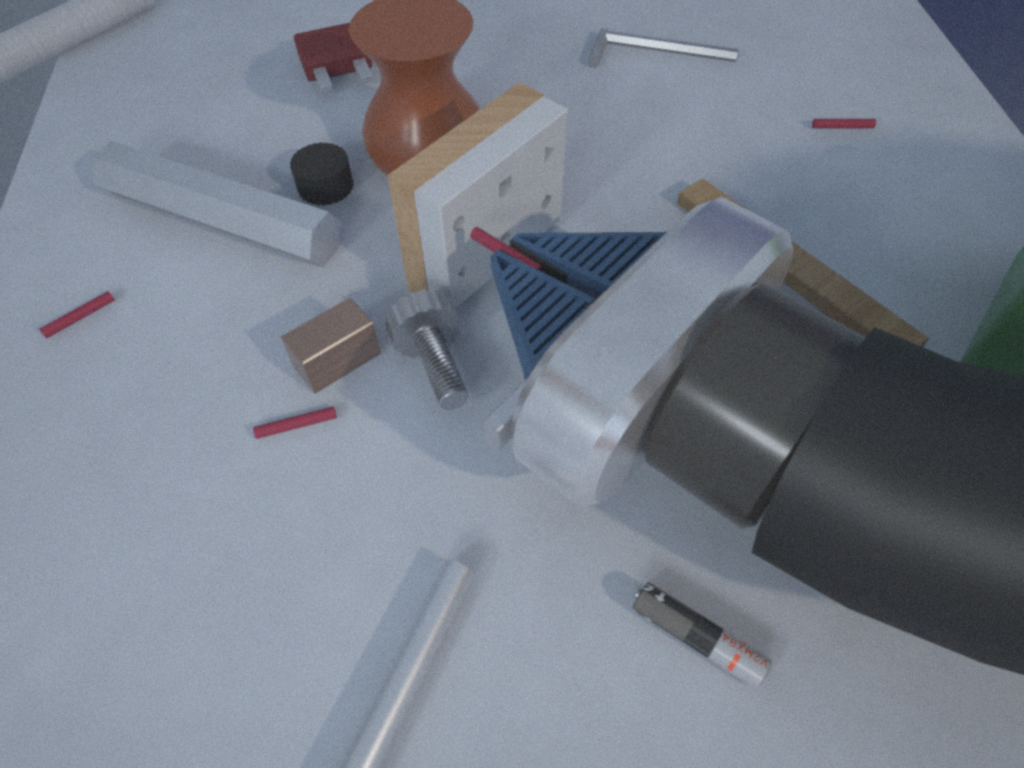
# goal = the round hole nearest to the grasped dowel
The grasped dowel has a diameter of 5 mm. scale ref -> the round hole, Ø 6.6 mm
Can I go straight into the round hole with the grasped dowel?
Yes. It's lined up and straight, so push it straight in.
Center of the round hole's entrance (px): (458, 223)
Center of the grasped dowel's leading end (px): (474, 232)
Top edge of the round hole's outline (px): (463, 216)
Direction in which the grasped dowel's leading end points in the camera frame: [-0.76, -0.54, 0.37]
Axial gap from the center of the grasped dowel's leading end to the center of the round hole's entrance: 8 mm
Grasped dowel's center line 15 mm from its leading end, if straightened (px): (504, 251)
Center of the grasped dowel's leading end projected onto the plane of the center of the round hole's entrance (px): (458, 222)
